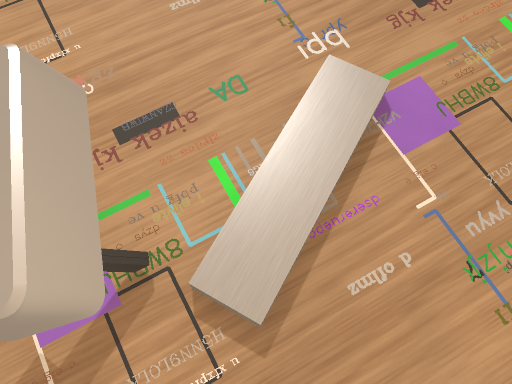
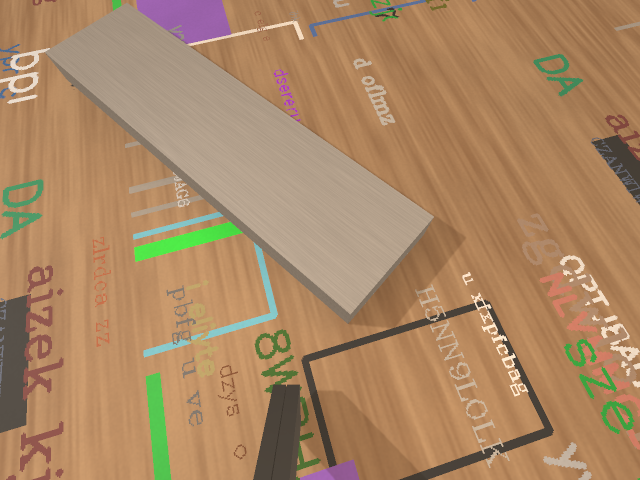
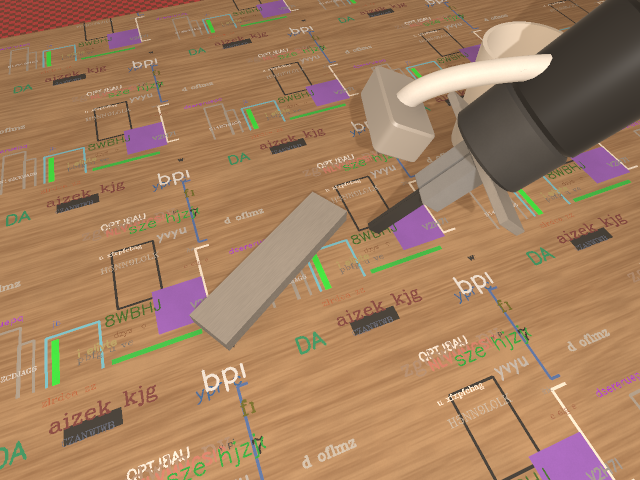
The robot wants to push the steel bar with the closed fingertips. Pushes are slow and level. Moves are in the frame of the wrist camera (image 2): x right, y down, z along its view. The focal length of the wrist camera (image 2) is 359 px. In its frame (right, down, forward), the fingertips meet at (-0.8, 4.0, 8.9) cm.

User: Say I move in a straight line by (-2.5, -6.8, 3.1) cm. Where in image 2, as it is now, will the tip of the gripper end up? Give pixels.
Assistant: (222, 158)

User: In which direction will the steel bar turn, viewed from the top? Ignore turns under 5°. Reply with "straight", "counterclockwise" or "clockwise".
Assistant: counterclockwise

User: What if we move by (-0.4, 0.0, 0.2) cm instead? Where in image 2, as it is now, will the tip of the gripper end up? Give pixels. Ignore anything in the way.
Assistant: (272, 397)

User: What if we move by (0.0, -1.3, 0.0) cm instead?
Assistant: (287, 351)

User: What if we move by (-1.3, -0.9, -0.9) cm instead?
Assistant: (226, 381)

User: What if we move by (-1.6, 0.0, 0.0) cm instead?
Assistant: (224, 401)
